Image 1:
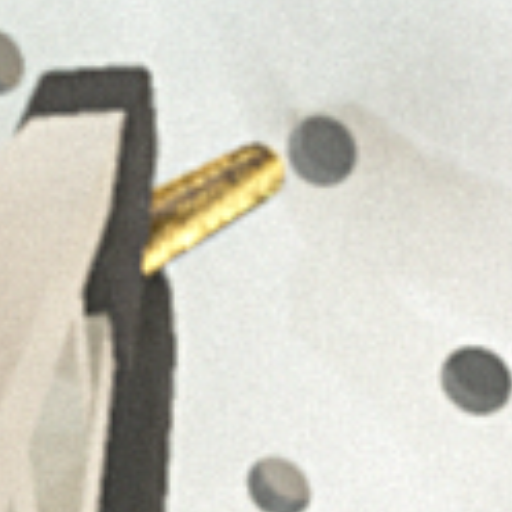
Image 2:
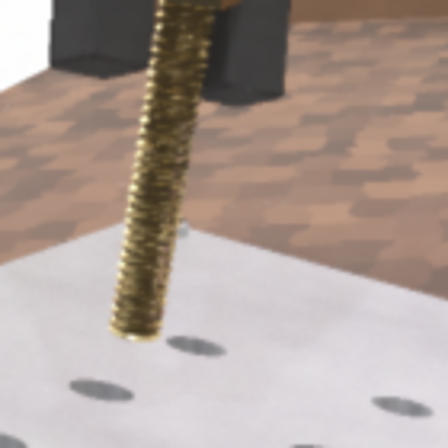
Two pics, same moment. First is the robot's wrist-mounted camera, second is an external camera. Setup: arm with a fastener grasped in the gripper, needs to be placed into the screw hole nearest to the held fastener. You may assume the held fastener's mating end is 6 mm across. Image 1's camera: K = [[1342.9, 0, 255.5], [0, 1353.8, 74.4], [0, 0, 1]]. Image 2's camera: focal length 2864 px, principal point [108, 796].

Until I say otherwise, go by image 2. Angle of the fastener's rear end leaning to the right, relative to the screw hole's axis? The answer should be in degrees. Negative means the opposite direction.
-1

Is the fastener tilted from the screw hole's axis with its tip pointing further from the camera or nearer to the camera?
Further

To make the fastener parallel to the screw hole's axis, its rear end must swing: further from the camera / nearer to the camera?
Further

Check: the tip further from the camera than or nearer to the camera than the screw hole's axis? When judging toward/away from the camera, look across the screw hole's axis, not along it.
Nearer

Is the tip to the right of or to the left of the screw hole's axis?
Right
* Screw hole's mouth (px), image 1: [321, 151]
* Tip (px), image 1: [258, 171]
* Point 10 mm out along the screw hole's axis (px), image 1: [289, 177]
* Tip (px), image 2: [134, 333]
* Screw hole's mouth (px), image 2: [101, 390]
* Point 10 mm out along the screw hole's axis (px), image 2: [117, 302]
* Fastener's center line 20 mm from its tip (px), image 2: [164, 150]
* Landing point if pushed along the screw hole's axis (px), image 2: [121, 402]
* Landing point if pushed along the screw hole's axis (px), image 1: [284, 151]
